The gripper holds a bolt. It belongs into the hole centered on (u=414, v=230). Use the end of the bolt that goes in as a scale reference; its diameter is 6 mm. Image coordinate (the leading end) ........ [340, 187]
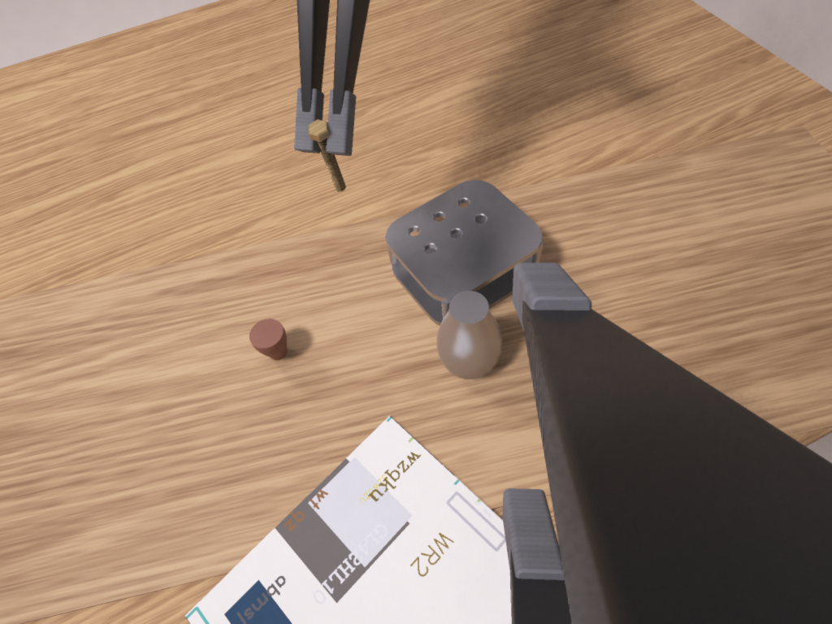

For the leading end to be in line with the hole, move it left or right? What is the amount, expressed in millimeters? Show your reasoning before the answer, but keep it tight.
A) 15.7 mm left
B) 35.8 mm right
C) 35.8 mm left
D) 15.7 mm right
Leading end at [340, 187], hole at [414, 230]
Gap along the axis ≈ 41.3 mm
Pushed straight in, it lands at [355, 237]
Its miss has a component of 59.5 px left
Scale that way ≈ 1.66 px/mm
Offset = 59.5 / 1.66 = 35.8 mm
Final answer: B
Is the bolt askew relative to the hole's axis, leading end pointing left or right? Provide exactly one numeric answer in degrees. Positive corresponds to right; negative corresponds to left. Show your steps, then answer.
Leading end at [340, 187]
30 mm back along its center line: [325, 148]
If it were straight, that would be at [328, 143]
The difference has a component of 3.2 px left
At about 2.05 px/mm, that's 3.2 / 2.05 = 1.6 mm
Its rear end leans asin(1.6 / 30) = 3° that way, so its leading end points right
Final answer: +3
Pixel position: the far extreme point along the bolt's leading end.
[340, 183]
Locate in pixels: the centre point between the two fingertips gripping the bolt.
[323, 152]
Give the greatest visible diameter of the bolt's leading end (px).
11 px
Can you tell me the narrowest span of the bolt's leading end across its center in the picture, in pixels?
8 px
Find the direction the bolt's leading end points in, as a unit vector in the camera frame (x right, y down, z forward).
[0.11, 0.44, 0.89]
